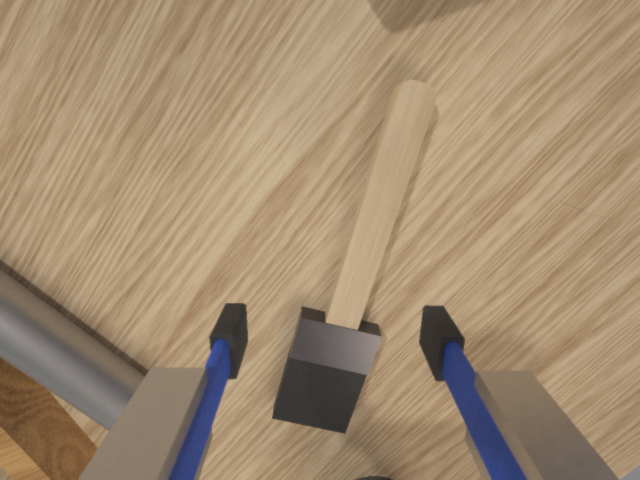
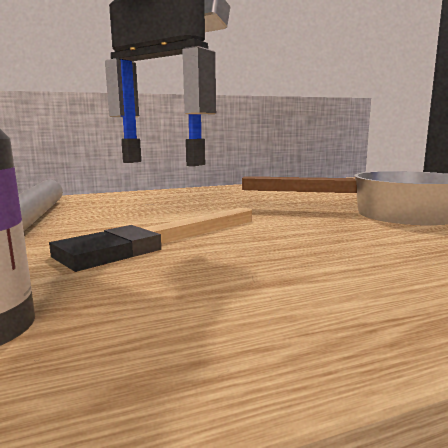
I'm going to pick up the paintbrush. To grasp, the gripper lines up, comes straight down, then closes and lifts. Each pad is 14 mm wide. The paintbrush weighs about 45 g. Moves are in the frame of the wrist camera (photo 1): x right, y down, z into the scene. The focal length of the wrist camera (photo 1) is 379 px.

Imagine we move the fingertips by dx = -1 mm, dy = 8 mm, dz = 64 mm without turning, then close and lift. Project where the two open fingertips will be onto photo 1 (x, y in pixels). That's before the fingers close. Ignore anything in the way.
[267, 312] and [387, 313]

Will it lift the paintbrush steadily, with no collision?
Yes

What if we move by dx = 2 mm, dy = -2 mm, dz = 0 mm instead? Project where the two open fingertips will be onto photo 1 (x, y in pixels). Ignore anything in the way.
[254, 317] and [426, 318]

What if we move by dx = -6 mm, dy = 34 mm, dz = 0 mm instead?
[232, 412] and [405, 413]

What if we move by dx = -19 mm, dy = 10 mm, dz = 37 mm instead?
[222, 326] and [360, 328]

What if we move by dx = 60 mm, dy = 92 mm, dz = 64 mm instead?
[379, 464] and [499, 465]
